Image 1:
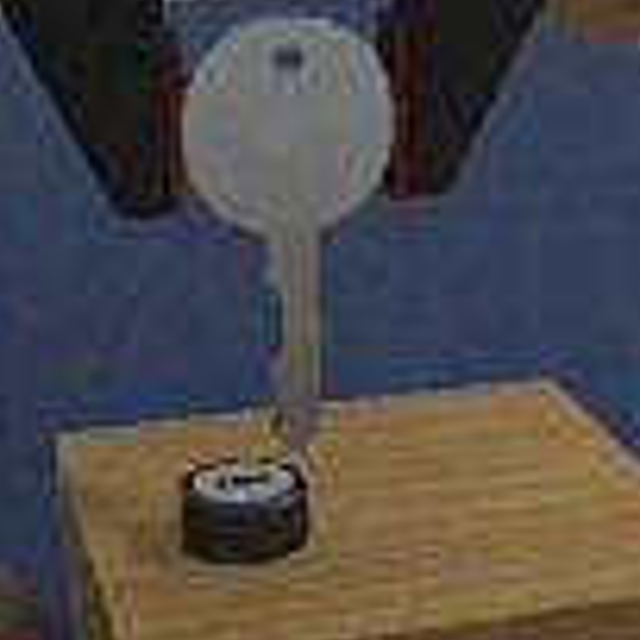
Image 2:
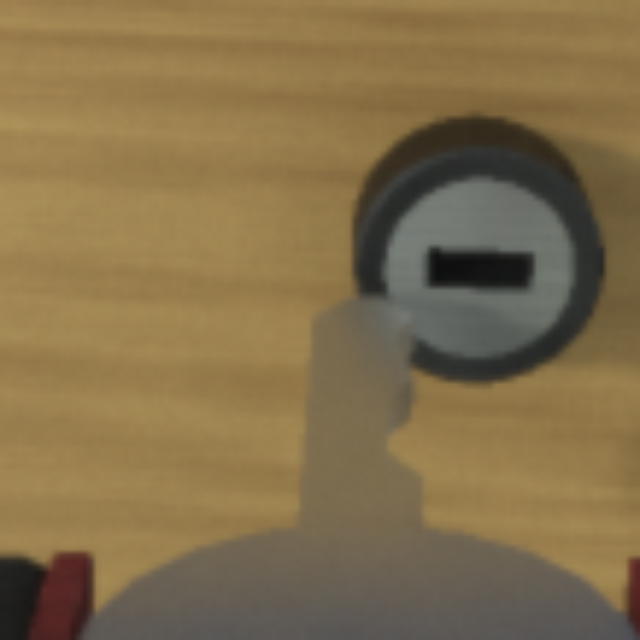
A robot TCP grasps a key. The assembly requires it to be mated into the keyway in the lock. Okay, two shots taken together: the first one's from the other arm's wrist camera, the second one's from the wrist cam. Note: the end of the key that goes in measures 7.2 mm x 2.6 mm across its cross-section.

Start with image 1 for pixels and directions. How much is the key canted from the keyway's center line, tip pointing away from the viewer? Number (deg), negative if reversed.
-4
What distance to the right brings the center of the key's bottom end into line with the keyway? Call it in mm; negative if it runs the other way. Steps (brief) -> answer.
Tip at (293, 449), keyway at (242, 481)
Gap along the axis ≈ 2.7 mm
Pushed straight in, it lands at (294, 467)
Its miss has a component of 52.2 px to the right
Scale that way ≈ 7.4 px/mm
Offset = 52.2 / 7.4 = 7.1 mm
So: -7.1
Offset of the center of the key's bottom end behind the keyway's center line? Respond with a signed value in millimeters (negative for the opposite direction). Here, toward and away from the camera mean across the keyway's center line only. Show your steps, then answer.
Image 1: tip at (293, 449), keyway at (242, 481)
Image 2: tip at (366, 314), keyway at (479, 269)
Let g be the gap along the axis, d the offset away from image 1's camera, and s the offset to the right in image 1
s ≈ 7.0 mm
In image 1 it looks 4.1 mm out along the axis: 0.92 g + 0.39 d - 0.01 s = 4.1
In image 2 it looks 1.6 mm out along the axis: 0.35 g + 0.84 d - 0.41 s = 1.6
Solving: g = 2.8 mm, d = 4.2 mm
So: +4.2
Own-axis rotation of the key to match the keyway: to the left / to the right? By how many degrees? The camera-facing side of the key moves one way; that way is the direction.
left, 2°
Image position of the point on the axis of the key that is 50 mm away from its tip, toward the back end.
(284, 79)
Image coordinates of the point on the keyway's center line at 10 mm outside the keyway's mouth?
(239, 411)
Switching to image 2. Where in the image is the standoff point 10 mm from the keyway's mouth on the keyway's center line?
(489, 322)
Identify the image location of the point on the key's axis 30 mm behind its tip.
(362, 551)
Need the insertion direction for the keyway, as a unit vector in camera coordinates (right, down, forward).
[-0.06, -0.27, 0.96]
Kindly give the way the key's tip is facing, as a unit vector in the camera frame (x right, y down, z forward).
[-0.04, -0.34, 0.94]
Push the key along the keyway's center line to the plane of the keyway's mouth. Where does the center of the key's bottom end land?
(366, 300)
